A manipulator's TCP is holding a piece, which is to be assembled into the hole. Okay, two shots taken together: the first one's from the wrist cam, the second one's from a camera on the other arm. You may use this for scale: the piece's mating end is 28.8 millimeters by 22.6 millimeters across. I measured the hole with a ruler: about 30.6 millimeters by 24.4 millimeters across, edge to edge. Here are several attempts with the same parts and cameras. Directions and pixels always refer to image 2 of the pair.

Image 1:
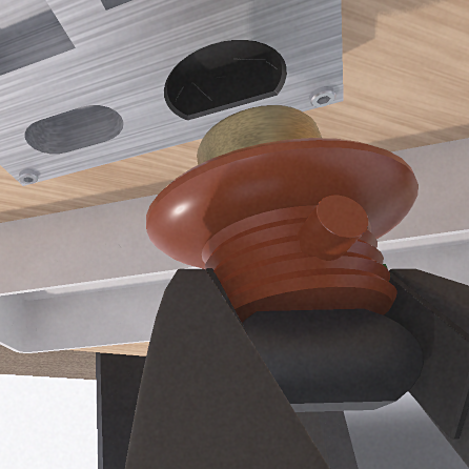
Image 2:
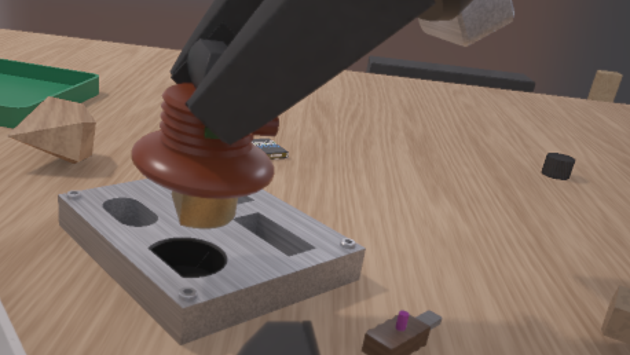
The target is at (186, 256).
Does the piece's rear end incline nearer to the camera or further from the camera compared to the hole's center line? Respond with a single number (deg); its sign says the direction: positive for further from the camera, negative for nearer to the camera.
-0.3

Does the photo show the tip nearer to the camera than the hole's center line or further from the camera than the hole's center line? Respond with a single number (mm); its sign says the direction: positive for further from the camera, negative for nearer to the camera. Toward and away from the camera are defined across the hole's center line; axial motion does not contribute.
-3
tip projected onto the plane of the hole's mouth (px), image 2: (193, 261)
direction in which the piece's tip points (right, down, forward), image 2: [-0.13, 0.89, 0.44]
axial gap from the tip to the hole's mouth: 21 mm

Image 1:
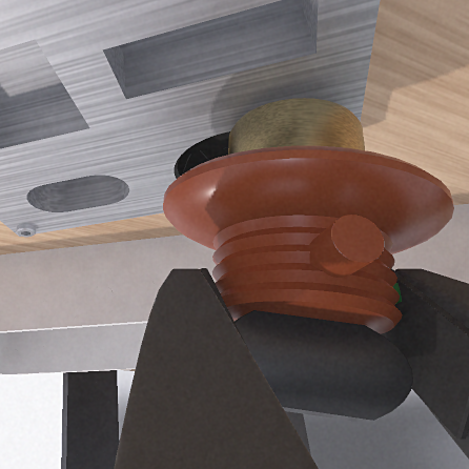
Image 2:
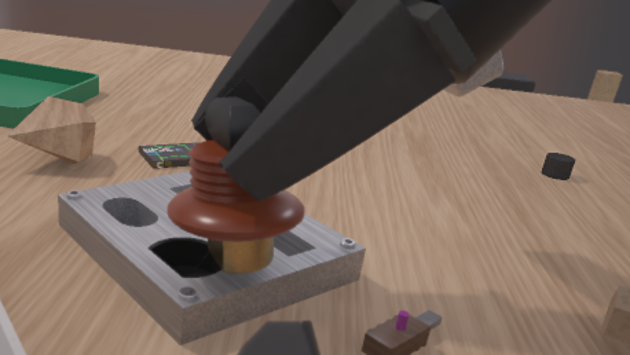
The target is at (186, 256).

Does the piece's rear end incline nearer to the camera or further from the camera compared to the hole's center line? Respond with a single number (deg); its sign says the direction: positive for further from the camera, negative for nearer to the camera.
+6.4

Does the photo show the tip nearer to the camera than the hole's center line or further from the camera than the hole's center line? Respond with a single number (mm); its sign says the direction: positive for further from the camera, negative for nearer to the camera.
-3
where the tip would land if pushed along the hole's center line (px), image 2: (235, 264)
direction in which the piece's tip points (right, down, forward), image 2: [0.02, 0.94, 0.34]
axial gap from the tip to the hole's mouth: 2 mm

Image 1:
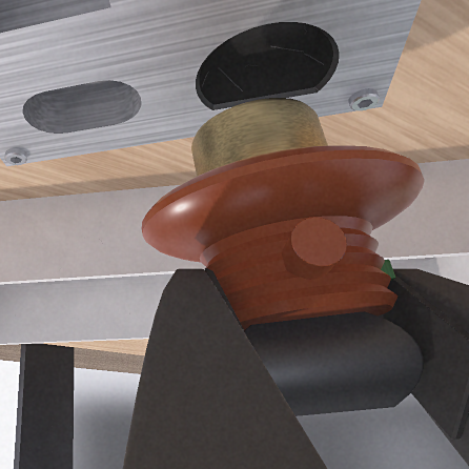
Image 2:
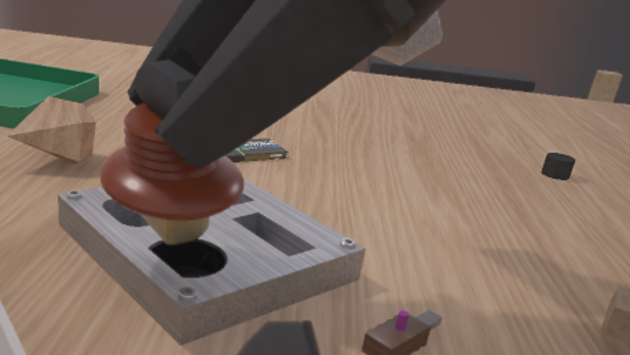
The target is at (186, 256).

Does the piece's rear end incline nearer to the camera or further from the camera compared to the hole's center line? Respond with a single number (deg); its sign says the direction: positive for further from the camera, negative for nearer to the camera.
-5.9

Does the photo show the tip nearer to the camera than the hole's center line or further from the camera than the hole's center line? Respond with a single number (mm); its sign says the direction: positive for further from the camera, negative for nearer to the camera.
+2
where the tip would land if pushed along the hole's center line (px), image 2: (170, 253)
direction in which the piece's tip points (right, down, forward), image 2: [-0.05, 0.85, 0.53]
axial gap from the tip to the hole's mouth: 13 mm

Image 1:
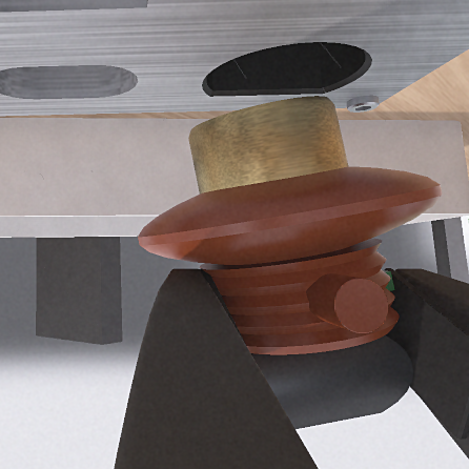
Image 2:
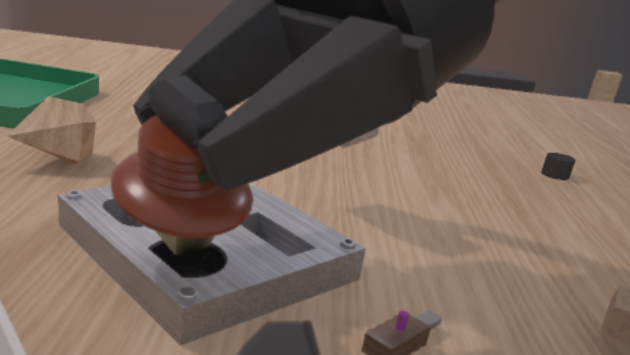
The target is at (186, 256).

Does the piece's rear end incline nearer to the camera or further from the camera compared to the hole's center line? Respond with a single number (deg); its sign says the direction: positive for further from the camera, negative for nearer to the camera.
-10.5

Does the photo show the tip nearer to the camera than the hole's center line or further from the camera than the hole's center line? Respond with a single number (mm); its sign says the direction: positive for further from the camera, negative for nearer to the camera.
+4
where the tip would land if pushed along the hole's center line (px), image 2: (177, 250)
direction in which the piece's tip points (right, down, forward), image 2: [-0.11, 0.80, 0.59]
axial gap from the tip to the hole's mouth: 8 mm

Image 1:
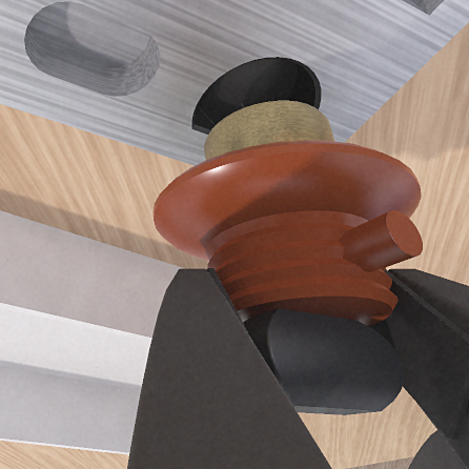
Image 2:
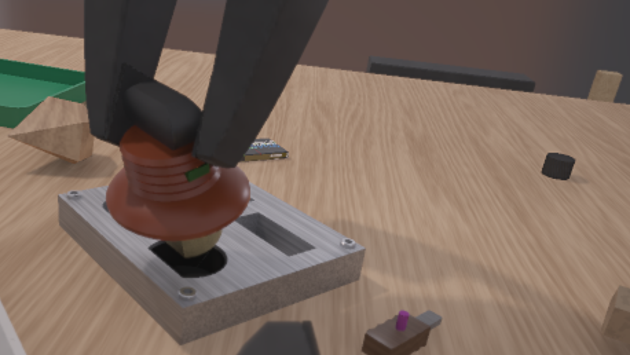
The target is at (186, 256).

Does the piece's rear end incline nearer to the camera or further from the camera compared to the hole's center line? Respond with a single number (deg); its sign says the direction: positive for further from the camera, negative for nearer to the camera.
-11.2

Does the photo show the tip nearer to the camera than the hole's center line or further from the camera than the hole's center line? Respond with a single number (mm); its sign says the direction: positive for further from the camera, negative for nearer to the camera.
0
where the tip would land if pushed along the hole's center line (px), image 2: (184, 255)
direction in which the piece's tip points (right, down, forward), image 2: [0.10, 0.79, 0.60]
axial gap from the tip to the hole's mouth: 9 mm

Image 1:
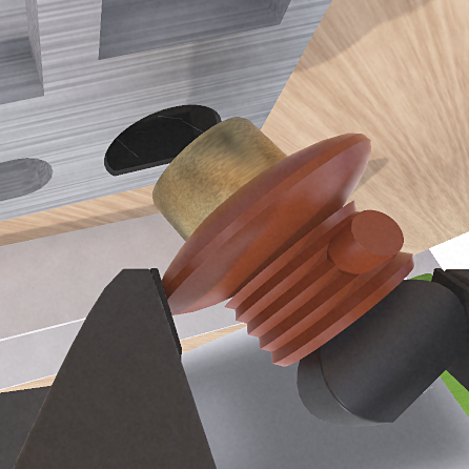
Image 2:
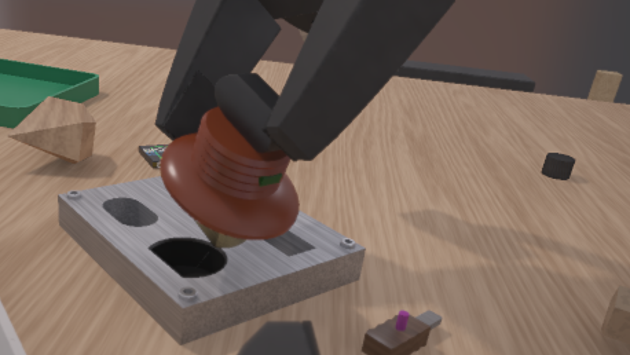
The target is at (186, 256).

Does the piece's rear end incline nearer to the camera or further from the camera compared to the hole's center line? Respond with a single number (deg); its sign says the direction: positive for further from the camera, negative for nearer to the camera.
-16.0

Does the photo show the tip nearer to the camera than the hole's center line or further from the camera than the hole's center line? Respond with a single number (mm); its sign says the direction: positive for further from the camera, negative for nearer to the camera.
+5
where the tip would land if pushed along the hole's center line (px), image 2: (212, 252)
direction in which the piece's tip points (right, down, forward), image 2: [-0.28, 0.71, 0.65]
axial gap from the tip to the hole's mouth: 13 mm
